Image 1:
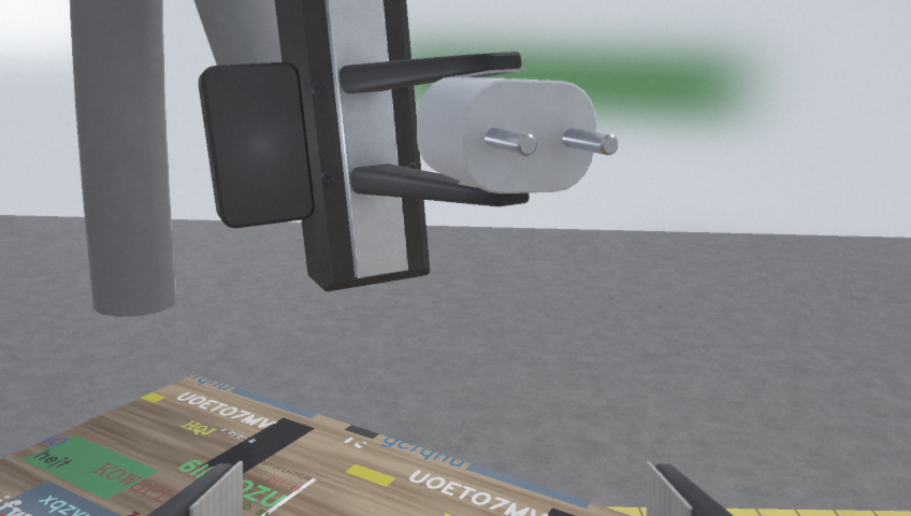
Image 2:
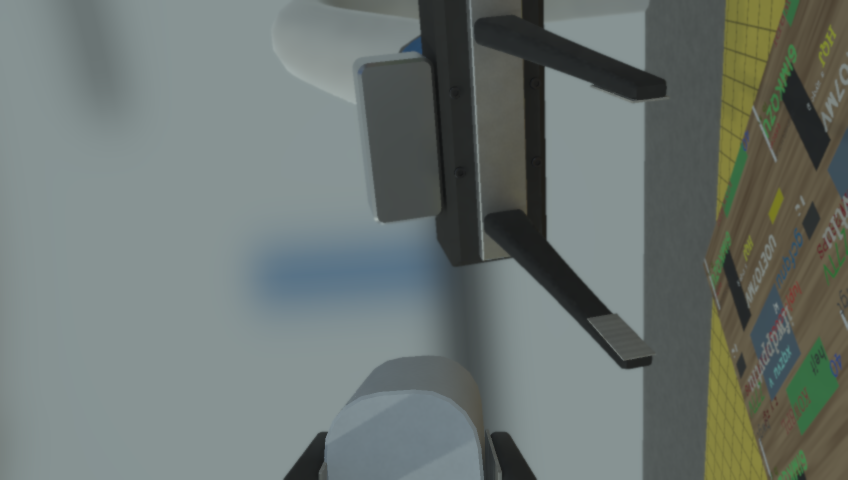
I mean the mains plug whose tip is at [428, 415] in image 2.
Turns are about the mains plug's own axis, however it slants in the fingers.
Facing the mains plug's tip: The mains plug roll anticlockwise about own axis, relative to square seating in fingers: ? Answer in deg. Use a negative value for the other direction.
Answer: -5
